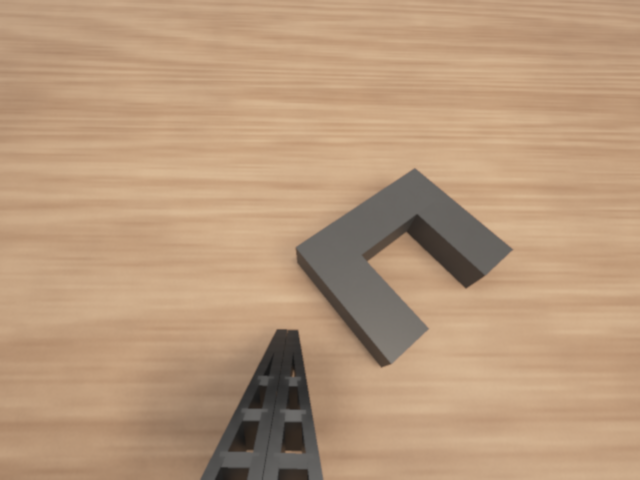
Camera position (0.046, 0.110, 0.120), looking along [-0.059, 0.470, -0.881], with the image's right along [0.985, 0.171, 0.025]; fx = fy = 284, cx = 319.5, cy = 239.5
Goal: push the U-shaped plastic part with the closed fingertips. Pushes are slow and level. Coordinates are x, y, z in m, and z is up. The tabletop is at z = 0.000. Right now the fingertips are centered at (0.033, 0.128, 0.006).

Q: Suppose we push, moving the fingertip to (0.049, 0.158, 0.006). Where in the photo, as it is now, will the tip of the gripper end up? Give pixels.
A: (338, 270)

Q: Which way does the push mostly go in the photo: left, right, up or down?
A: up

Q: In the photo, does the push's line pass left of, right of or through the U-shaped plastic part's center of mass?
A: Left of it

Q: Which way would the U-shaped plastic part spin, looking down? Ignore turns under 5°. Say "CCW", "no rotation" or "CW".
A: CW

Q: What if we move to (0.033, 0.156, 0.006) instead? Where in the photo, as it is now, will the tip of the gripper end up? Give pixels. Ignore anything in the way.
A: (302, 268)

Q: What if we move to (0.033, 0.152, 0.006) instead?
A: (300, 276)
